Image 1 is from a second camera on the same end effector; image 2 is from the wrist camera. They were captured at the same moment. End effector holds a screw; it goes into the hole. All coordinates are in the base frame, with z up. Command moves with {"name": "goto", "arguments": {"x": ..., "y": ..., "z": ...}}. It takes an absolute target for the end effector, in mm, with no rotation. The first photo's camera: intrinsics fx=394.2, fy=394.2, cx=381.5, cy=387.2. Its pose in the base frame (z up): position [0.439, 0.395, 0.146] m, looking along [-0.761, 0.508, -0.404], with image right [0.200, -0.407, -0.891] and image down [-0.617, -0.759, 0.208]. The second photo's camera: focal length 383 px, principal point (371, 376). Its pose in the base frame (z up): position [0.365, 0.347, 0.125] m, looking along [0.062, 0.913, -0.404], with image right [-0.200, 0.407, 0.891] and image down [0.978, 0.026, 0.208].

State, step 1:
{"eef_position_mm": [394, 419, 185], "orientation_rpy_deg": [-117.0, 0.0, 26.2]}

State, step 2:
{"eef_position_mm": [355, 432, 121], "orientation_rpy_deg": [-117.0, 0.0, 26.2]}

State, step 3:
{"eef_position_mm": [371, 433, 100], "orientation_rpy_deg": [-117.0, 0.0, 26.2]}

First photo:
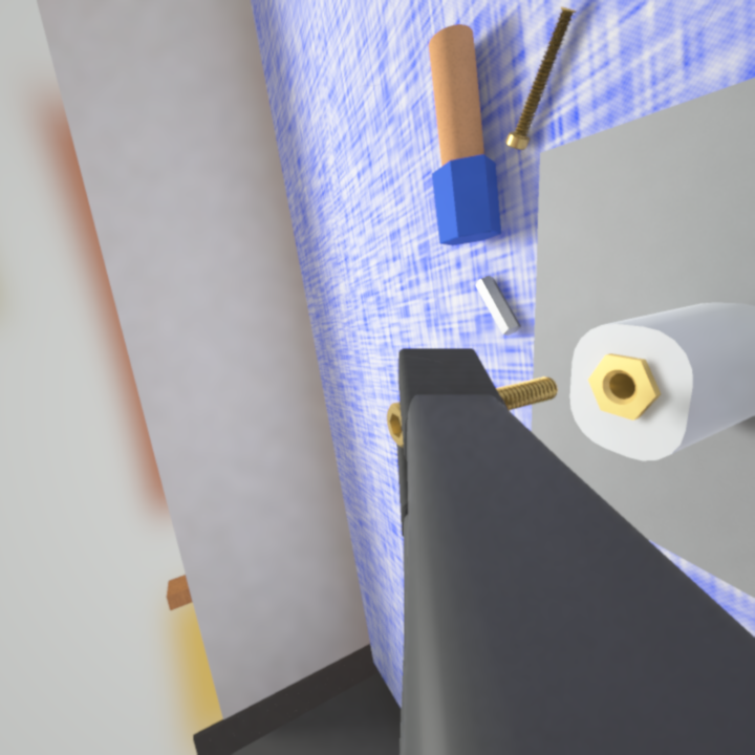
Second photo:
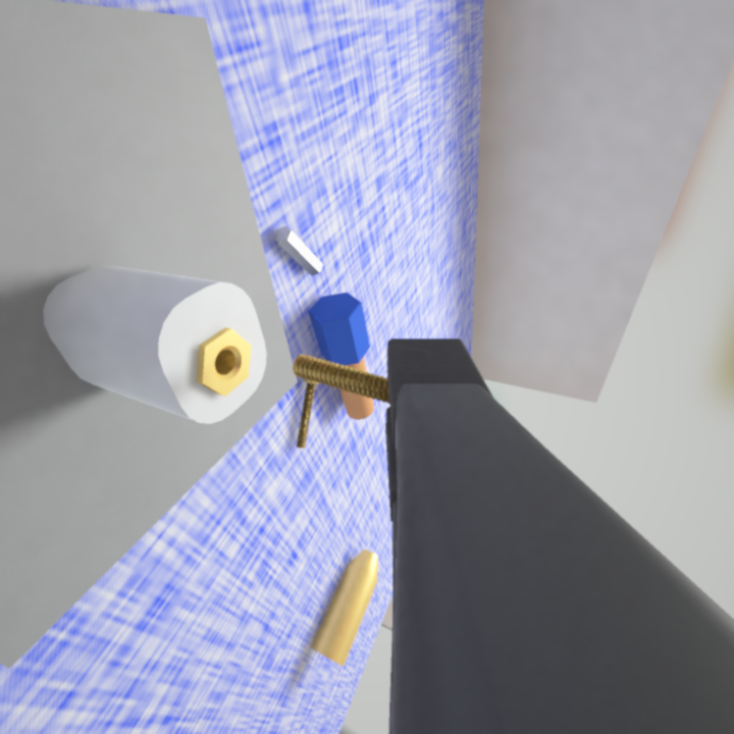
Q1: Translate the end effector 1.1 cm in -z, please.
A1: {"name": "goto", "arguments": {"x": 371, "y": 433, "z": 89}}

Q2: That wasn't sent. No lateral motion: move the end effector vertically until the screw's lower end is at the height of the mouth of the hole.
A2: {"name": "goto", "arguments": {"x": 371, "y": 433, "z": 84}}

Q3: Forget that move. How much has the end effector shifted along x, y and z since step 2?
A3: [16, 1, -21]

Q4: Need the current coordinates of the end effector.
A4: [371, 433, 100]
